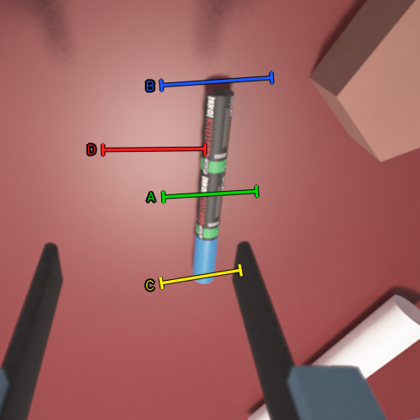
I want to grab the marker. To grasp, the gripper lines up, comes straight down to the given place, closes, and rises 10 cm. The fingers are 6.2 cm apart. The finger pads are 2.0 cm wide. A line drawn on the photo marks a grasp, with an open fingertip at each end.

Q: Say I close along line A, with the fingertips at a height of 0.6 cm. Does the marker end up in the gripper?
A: Yes.
